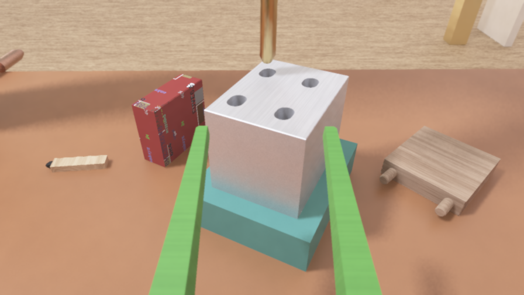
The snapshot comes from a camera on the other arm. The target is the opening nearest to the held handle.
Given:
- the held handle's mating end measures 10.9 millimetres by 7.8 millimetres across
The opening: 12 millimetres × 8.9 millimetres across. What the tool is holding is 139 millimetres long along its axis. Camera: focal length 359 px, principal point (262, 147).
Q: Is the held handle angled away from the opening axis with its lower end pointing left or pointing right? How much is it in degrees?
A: 0 deg
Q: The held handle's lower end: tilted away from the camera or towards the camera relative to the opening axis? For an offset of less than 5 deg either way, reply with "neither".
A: neither
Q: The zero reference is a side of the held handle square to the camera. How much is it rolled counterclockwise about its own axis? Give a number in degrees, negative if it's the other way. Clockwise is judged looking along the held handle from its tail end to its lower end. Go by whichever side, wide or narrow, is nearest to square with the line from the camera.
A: -25
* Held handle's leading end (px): (267, 61)
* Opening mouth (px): (267, 72)
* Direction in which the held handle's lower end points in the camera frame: [-0.01, 0.79, 0.61]
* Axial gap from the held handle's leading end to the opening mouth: 7.2 mm
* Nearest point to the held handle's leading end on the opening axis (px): (267, 61)
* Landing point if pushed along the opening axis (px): (267, 72)
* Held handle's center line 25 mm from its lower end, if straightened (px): (268, 17)
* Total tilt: 0 deg
